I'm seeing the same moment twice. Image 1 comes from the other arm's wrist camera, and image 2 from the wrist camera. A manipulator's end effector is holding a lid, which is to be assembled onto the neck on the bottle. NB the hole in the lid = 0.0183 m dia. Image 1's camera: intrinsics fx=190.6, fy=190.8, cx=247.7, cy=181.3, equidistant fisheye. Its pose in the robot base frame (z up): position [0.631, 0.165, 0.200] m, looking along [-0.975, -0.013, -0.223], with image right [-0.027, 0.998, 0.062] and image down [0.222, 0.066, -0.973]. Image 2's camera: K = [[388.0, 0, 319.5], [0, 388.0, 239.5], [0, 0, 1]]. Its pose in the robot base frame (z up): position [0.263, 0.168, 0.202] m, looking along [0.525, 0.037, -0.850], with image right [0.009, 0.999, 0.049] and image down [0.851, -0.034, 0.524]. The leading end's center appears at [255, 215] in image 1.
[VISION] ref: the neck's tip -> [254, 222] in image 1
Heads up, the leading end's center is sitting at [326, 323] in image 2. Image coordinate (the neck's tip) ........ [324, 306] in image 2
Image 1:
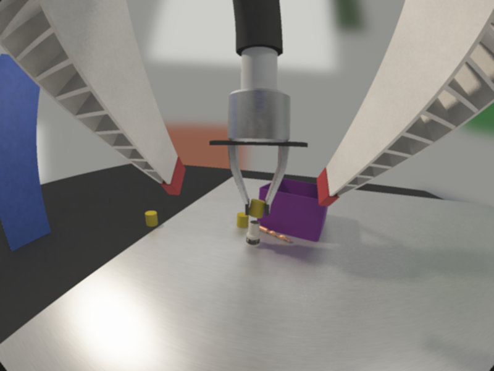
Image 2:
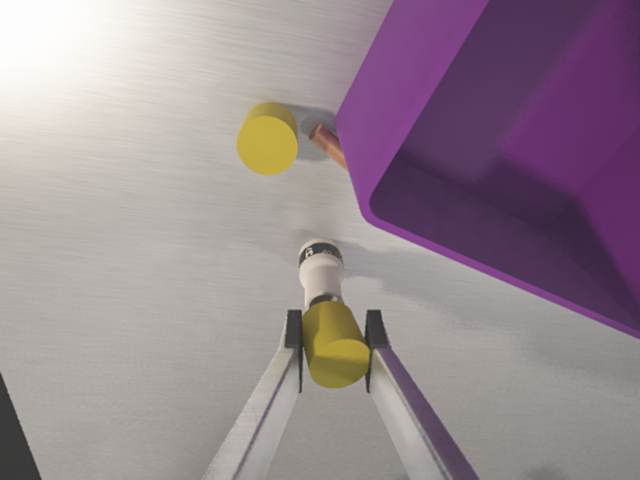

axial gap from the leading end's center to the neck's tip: 11 mm
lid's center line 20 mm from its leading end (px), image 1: [258, 202]
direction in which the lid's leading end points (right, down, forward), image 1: [-0.22, 0.97, 0.13]

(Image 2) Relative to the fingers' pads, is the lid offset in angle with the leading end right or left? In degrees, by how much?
left, 12 degrees

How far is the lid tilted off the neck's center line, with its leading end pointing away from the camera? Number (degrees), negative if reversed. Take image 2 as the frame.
5

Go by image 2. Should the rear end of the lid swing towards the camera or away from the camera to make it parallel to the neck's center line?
away
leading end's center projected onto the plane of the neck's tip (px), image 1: [254, 222]
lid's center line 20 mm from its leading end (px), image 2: [339, 359]
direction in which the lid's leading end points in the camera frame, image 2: [-0.20, -0.43, 0.88]
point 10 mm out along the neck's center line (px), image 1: [255, 216]
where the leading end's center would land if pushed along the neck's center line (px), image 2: [324, 305]
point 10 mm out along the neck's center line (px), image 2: [326, 323]

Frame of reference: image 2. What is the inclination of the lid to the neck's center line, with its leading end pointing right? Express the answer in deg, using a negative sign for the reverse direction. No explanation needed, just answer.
-9
